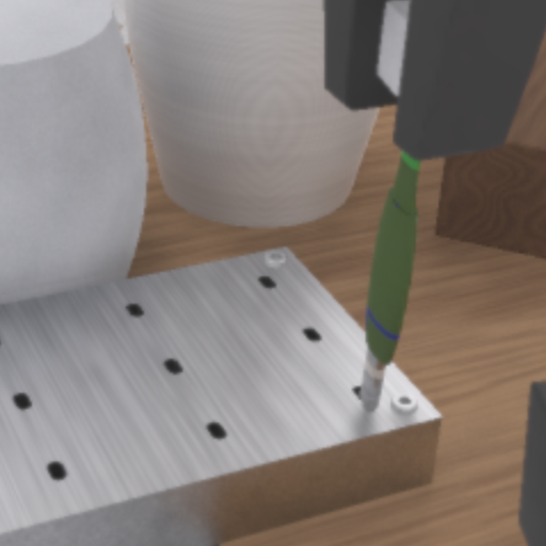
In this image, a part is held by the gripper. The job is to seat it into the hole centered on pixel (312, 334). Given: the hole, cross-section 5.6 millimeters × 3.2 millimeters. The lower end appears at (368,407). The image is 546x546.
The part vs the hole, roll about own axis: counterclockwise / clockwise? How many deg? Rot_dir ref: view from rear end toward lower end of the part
Hard to tell from this view: somewhere between 23° clockwise and 16° counterclockwise. A closer look or another angle would help.
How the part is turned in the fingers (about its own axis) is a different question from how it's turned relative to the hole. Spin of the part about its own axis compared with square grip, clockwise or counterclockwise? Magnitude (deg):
Can't tell exactly from this view: somewhere between 37° clockwise and 2° counterclockwise. I'd look again from closer, or from another side.
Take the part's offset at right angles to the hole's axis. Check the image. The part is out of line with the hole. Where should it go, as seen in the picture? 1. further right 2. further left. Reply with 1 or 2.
2
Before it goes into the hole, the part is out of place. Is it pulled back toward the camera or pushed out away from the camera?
Pulled back
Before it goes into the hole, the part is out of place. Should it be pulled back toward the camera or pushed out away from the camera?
Pushed out
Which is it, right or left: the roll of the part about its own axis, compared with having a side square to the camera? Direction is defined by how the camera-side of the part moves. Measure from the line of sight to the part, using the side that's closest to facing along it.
Right
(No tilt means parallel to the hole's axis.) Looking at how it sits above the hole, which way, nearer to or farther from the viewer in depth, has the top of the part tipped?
Toward the viewer
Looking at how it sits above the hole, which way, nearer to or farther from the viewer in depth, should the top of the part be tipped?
Away from the viewer
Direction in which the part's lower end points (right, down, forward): [-0.06, 0.81, 0.59]
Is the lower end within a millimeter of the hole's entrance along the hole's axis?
Yes
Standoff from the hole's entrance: 0.3 mm
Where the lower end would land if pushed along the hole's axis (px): (367,408)
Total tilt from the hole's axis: 4°
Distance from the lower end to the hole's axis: 27.5 mm
